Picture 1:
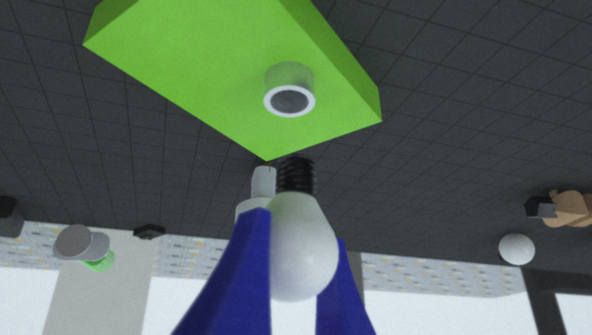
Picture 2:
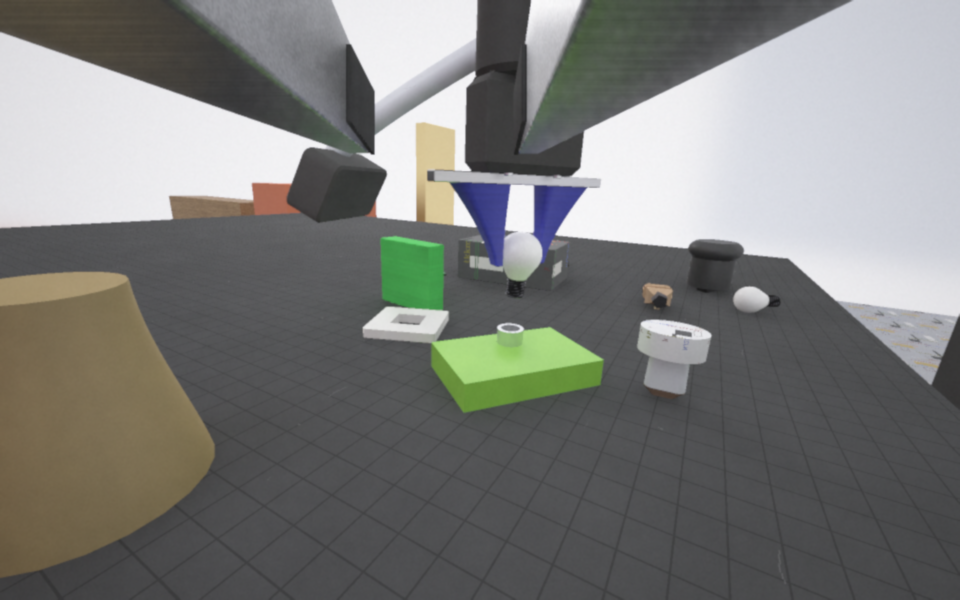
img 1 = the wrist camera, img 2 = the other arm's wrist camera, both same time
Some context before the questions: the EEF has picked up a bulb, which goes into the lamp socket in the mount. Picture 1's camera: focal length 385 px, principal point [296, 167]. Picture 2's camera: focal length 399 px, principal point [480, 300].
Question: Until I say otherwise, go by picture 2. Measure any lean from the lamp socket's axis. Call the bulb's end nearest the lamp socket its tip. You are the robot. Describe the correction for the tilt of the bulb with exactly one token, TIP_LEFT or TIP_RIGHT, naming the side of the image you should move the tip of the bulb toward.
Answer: TIP_RIGHT

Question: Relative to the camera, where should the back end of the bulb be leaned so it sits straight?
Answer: Away from the camera

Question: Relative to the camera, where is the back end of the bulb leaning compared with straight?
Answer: Toward the camera

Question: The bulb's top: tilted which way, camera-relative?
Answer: Toward the camera.

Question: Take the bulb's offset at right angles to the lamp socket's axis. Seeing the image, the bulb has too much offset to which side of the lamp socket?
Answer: The right

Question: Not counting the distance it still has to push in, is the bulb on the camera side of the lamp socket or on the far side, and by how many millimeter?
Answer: On the far side, 2.7 mm.
